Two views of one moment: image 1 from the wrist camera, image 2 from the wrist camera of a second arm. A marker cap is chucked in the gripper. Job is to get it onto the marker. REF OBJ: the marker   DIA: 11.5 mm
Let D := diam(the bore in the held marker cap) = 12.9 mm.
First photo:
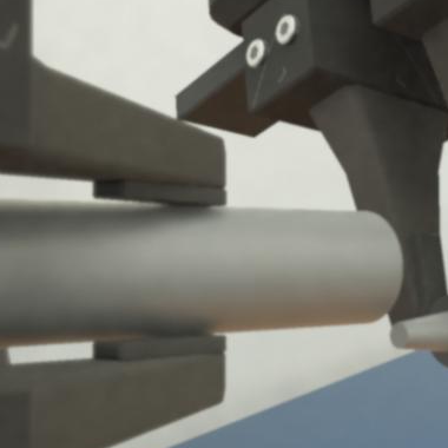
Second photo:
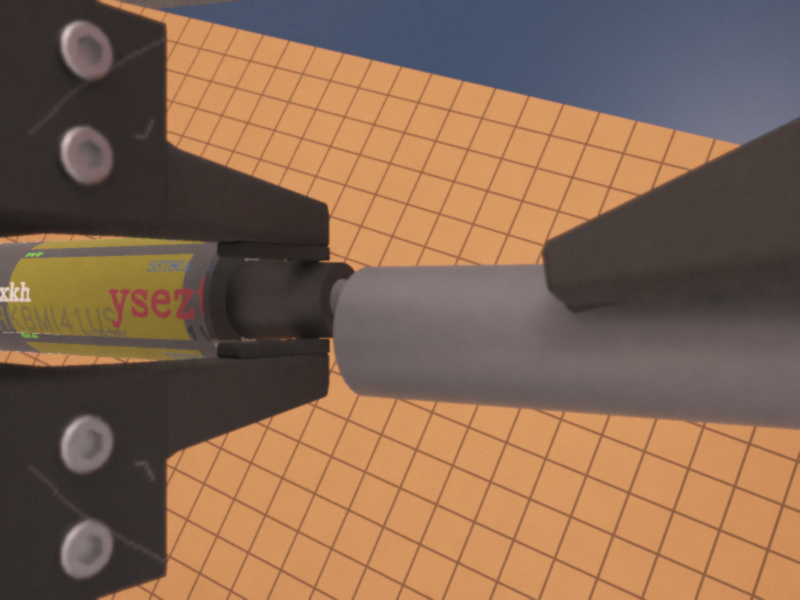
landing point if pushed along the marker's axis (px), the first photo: [365, 267]
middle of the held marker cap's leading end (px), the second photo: [367, 331]
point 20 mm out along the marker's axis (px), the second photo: [558, 302]
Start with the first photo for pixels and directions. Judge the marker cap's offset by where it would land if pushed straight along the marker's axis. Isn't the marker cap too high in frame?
Yes
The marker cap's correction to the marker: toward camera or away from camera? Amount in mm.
Toward camera, 5.8 mm.
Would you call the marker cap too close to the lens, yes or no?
No
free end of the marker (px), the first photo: [398, 335]
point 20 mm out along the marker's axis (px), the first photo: [277, 345]
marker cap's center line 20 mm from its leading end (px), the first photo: [244, 269]
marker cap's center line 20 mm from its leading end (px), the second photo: [528, 336]
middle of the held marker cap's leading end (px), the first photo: [364, 267]
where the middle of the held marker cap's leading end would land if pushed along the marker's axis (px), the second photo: [366, 331]
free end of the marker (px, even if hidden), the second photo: [409, 300]
